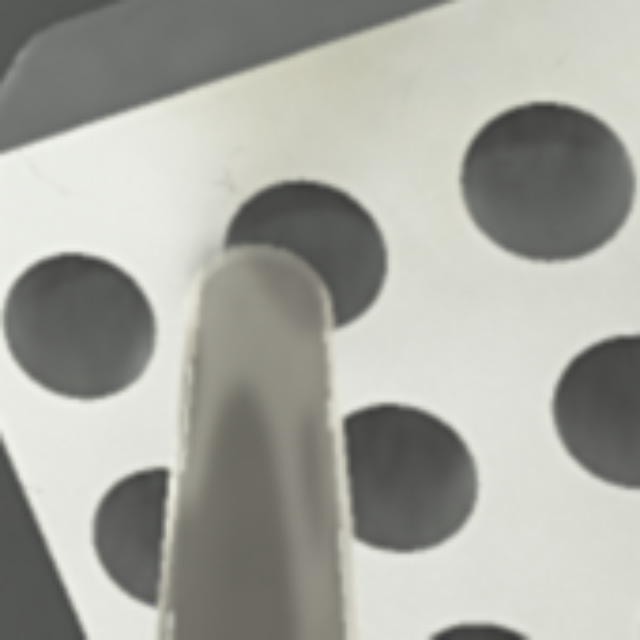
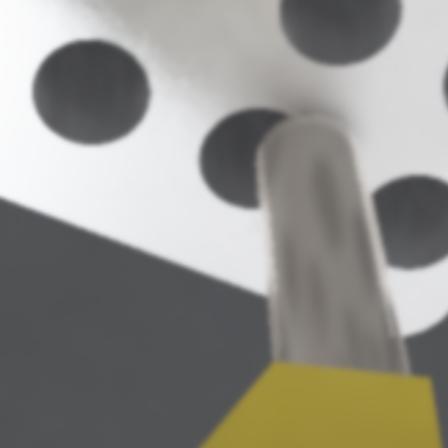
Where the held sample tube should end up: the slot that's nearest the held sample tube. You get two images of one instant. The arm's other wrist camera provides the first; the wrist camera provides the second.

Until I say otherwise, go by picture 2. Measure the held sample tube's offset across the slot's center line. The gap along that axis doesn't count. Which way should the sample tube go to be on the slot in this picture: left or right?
left
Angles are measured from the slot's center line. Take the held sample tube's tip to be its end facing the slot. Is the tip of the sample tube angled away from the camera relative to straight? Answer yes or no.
yes
